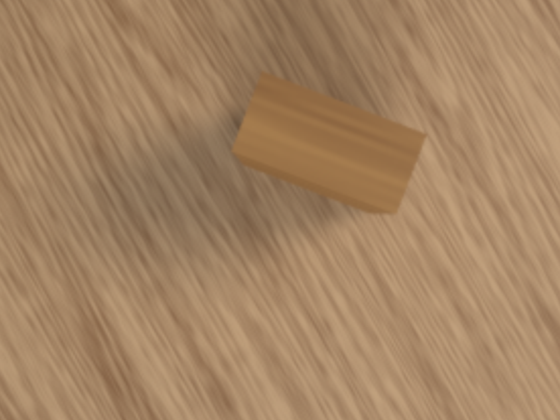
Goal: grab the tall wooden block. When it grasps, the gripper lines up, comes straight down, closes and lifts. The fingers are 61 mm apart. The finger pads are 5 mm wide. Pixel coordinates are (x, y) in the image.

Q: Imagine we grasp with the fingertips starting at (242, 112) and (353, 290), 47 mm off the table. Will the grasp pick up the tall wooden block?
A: No
